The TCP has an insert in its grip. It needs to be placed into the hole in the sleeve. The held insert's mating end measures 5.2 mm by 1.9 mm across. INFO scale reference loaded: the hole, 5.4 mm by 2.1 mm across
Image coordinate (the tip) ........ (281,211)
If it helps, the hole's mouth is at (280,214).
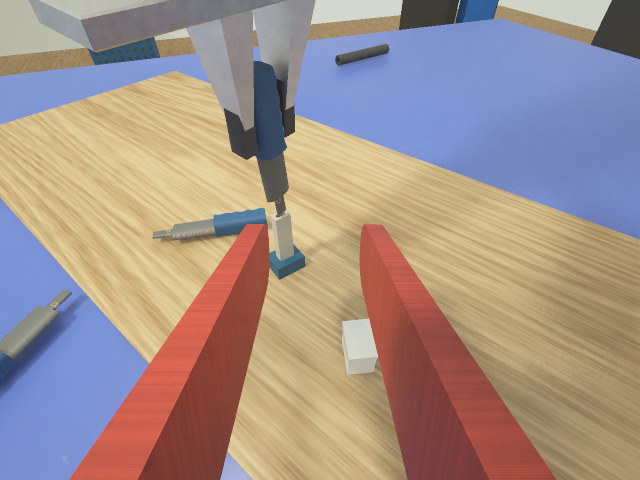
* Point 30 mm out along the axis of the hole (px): (274,158)
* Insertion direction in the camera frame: [0.01, 0.72, 0.69]
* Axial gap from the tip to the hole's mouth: 0.0029 m
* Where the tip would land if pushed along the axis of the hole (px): (282,216)
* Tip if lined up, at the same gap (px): (280,210)
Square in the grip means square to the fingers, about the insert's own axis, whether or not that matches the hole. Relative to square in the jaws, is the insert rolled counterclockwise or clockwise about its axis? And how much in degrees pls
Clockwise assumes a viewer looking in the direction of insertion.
Hard to tell from this view: somewhere between 21° clockwise and 12° counterclockwise. I'd look again from closer, or from another side.
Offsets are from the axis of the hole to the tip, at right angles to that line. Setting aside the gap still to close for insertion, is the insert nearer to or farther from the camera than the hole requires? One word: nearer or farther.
nearer
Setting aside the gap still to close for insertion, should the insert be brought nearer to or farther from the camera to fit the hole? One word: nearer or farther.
farther
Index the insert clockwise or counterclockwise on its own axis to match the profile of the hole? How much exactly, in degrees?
Hard to tell from this view: probably between 31° clockwise and 2° counterclockwise. A closer look or another angle would help.
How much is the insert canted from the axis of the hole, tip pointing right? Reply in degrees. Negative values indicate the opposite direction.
4
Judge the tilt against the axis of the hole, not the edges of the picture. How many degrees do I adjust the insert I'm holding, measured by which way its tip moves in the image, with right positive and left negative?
-4°
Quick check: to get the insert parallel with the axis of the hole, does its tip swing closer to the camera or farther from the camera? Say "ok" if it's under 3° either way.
Closer
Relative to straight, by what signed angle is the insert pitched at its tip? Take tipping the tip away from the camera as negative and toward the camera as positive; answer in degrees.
-7°
